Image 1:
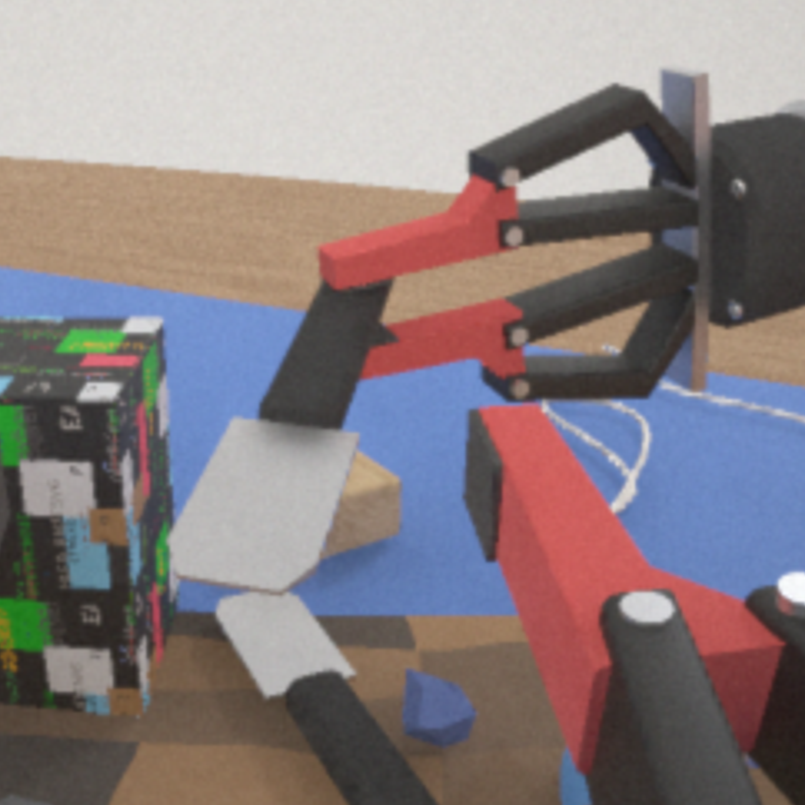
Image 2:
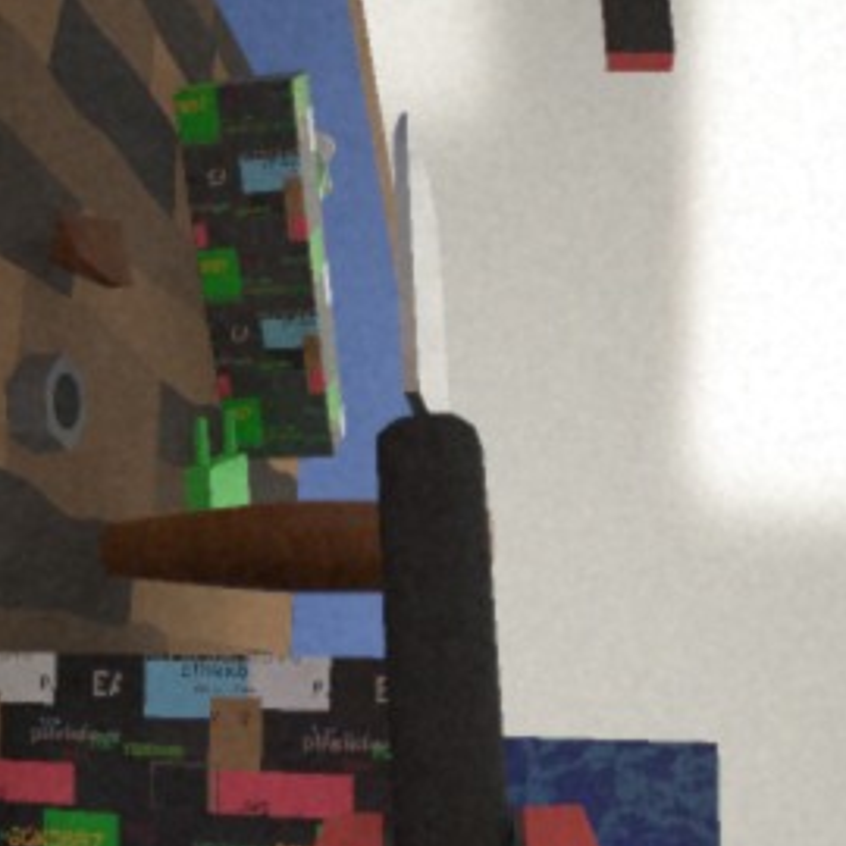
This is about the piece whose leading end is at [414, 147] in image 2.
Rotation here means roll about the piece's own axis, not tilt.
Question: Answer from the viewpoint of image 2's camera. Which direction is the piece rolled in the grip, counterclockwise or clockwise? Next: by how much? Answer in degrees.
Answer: Counterclockwise, 8 degrees
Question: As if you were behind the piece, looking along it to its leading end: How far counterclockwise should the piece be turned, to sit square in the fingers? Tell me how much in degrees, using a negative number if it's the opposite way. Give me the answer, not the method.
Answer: -8
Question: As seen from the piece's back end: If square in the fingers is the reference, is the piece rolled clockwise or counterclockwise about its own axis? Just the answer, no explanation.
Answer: Counterclockwise
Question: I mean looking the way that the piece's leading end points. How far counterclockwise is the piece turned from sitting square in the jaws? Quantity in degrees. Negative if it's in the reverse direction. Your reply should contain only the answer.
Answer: 8
